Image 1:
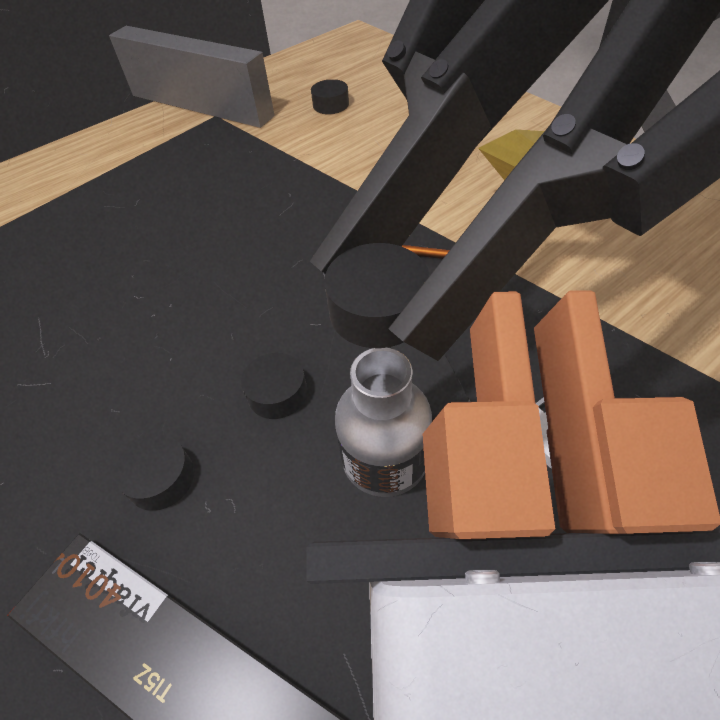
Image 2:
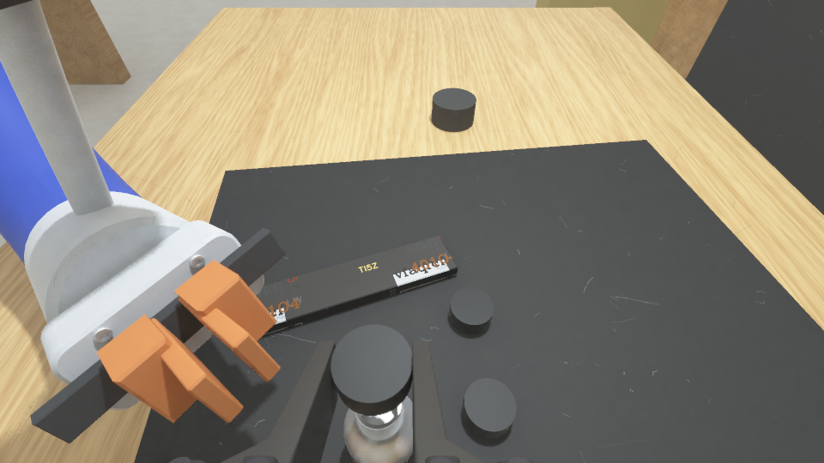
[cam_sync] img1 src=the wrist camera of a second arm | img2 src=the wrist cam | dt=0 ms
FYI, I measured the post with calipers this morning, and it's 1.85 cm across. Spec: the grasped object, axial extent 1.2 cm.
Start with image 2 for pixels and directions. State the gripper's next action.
It's lined up and straight, so push it straight on.
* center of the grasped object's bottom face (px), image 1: [378, 310]
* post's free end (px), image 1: [381, 370]
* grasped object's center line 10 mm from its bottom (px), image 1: [377, 282]
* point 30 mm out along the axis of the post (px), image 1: [377, 300]
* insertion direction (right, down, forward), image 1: [0.06, 0.60, 0.80]
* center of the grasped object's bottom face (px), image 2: [374, 376]
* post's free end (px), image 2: [378, 403]
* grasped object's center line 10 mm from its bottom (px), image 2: [372, 363]
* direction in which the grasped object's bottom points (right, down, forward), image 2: [0.00, 0.68, 0.73]
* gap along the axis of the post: 26.1 mm
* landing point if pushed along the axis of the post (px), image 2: [378, 404]
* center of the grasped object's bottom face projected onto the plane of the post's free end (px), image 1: [381, 370]

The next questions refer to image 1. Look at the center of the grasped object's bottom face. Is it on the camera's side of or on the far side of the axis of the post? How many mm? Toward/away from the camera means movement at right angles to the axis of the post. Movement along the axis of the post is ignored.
far side, 0.2 mm
